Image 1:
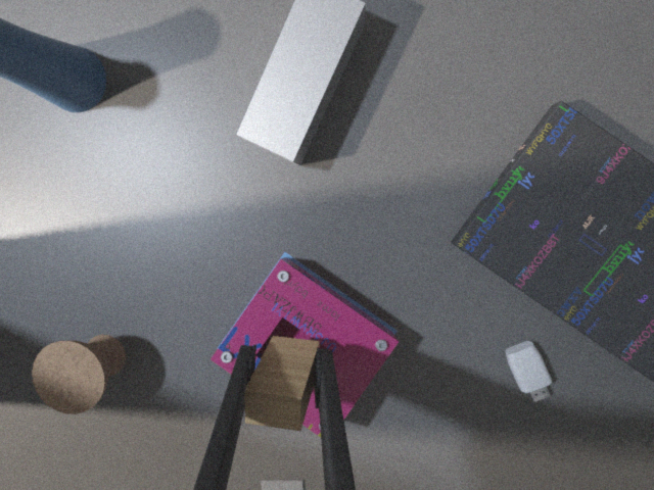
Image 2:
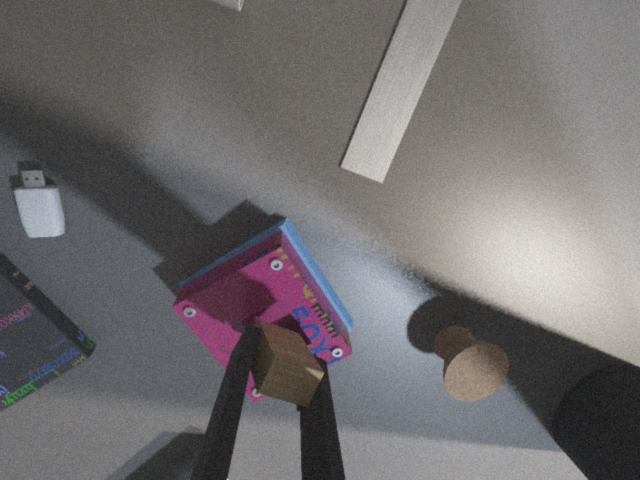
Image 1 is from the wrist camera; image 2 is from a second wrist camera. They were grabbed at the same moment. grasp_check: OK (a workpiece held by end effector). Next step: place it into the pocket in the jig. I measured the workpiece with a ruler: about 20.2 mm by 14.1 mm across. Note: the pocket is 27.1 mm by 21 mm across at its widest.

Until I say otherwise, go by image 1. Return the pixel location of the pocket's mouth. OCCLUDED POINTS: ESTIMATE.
(293, 353)
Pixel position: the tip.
(295, 352)
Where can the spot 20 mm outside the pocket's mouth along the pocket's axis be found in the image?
(288, 368)
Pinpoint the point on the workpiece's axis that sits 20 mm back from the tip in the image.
(284, 382)
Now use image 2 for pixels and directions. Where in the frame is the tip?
(272, 340)
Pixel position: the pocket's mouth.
(277, 332)
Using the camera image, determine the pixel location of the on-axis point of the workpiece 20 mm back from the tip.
(282, 361)
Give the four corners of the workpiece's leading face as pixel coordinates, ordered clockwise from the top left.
(258, 318), (299, 333), (285, 361), (244, 348)
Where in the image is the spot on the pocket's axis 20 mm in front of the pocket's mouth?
(274, 363)
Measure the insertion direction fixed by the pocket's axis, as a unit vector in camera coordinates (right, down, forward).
[-0.06, -0.38, 0.92]
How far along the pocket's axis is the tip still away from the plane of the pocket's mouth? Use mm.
4.3 mm
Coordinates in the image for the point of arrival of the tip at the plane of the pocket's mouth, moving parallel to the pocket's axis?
(272, 334)
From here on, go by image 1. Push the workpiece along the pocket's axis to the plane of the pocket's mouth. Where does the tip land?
(296, 349)
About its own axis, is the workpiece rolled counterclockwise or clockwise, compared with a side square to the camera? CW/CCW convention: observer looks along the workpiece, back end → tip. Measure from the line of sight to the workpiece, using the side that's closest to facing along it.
counterclockwise
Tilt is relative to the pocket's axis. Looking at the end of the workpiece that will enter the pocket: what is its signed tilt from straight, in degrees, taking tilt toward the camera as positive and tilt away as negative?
19°
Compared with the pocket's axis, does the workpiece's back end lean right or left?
left
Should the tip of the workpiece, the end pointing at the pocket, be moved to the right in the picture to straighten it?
No
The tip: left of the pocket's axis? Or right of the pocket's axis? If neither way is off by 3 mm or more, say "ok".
ok
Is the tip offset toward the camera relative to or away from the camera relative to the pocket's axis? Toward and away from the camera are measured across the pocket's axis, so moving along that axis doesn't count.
toward
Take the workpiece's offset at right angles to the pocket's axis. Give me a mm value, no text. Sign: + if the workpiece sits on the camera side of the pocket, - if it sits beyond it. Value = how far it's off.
2.1
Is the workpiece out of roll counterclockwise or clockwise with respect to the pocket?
counterclockwise
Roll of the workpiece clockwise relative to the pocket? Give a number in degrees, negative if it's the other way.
-31
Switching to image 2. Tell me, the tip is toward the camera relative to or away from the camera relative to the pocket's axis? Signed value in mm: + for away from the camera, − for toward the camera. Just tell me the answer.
1.3
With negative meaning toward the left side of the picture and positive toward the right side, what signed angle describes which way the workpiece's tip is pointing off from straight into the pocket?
-13°
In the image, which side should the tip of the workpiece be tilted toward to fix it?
Right
